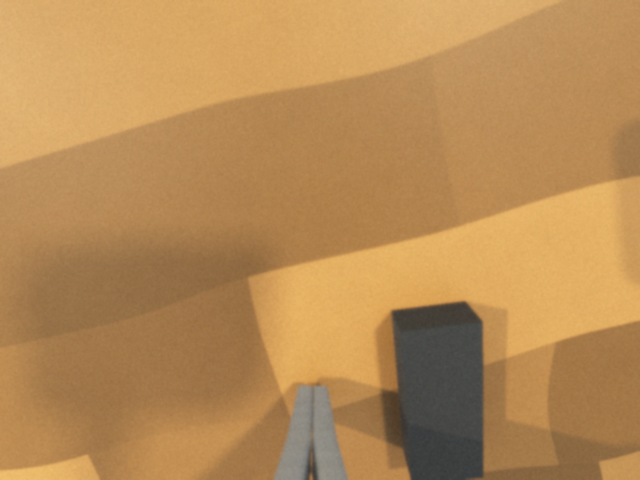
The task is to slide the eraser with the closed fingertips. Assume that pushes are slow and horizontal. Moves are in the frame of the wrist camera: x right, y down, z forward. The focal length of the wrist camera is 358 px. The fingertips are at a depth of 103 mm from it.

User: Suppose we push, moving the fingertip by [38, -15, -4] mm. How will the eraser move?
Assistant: It slides, and turns clockwise by about 25° (seen from above).

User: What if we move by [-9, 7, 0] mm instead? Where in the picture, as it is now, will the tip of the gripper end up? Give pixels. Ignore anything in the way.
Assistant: [280, 428]
